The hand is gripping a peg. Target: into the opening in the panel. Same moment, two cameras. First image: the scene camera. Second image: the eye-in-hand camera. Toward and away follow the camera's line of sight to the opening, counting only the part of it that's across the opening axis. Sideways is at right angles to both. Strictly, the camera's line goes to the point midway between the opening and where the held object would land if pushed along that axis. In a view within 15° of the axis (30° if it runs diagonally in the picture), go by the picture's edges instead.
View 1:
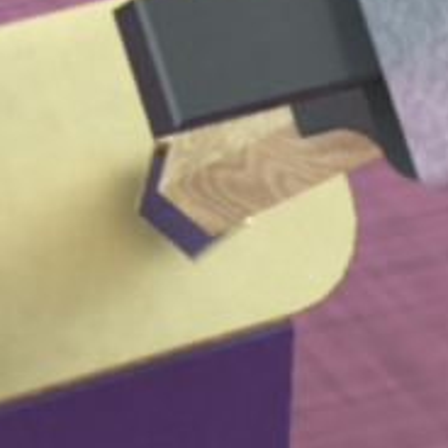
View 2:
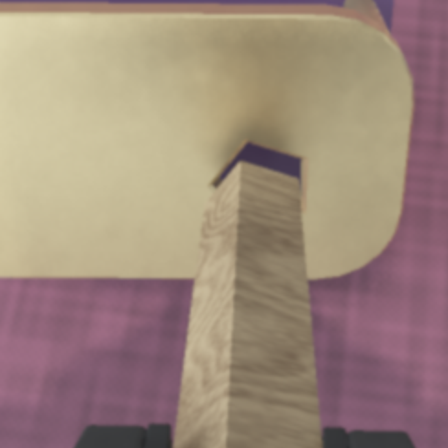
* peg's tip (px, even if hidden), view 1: [207, 177]
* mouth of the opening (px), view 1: [192, 197]
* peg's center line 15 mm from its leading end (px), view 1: [263, 149]
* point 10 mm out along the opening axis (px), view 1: [229, 178]
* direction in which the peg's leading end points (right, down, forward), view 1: [-0.33, 0.29, 0.90]
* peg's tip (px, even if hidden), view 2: [255, 202]
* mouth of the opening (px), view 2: [262, 186]
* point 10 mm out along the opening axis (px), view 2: [263, 221]
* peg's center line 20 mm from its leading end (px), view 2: [254, 285]
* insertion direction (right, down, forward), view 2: [0.00, -0.48, 0.88]
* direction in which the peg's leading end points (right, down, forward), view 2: [0.01, -0.48, 0.88]
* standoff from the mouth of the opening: 0.68 cm
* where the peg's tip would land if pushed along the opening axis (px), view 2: [255, 180]
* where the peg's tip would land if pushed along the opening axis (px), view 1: [182, 190]

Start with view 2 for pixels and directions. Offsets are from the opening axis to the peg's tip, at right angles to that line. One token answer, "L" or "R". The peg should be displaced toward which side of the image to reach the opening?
R

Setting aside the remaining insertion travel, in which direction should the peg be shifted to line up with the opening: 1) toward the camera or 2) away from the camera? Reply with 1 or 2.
2

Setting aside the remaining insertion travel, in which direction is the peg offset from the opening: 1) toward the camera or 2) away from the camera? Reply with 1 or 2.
1

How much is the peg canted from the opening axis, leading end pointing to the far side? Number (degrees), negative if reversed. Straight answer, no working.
0.0
